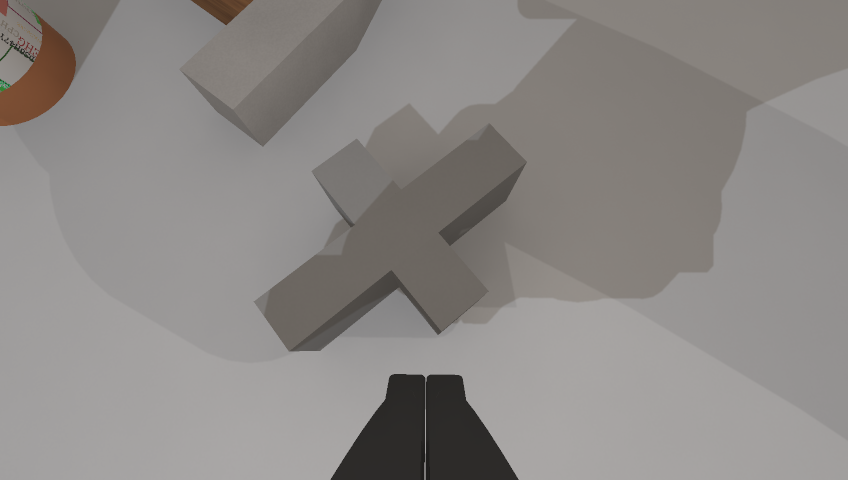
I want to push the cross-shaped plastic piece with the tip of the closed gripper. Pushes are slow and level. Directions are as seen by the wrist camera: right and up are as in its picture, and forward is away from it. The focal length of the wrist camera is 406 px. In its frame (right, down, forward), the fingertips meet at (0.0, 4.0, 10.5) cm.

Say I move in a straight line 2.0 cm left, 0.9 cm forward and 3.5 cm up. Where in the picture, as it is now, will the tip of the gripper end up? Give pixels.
(353, 255)

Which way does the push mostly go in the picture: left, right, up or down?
up

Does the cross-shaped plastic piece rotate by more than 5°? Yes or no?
Yes
